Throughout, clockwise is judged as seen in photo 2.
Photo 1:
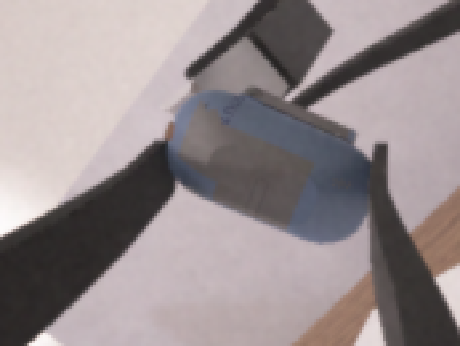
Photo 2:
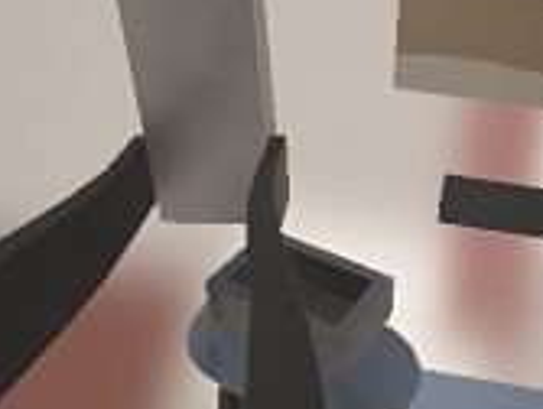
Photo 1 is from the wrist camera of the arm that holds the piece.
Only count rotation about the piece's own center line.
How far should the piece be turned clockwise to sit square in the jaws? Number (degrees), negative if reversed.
24
